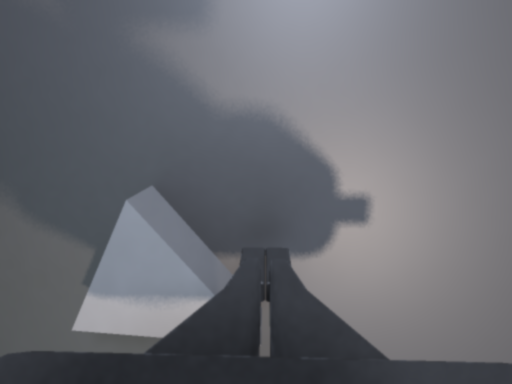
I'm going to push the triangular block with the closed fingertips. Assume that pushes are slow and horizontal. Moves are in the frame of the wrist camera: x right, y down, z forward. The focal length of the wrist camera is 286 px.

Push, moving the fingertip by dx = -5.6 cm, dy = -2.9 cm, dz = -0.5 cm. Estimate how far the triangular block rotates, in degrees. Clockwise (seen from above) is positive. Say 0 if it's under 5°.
-17

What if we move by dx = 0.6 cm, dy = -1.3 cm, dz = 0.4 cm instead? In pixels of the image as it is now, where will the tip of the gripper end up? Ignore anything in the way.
(277, 225)

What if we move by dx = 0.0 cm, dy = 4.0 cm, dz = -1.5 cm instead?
(266, 369)

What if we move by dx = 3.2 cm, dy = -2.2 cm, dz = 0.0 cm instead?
(339, 206)
